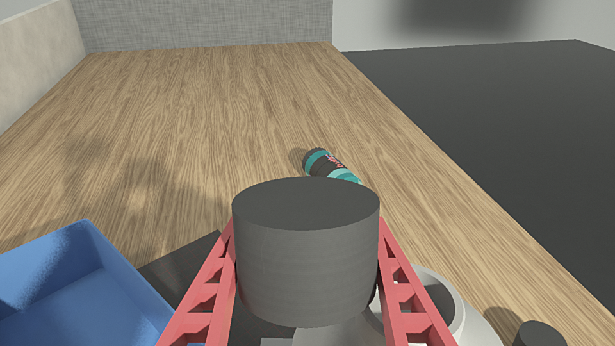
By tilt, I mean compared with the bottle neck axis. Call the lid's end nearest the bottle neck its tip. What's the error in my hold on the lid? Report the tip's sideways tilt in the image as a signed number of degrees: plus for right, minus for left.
4°

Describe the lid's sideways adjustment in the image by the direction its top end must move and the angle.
Right, 4°

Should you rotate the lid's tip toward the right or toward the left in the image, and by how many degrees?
Toward the left, 4°

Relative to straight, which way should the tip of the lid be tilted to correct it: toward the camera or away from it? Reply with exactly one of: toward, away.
away

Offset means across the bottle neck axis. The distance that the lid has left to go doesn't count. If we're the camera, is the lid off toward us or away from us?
toward us

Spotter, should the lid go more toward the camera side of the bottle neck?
No

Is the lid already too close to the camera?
Yes

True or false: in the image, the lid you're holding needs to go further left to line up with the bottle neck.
False
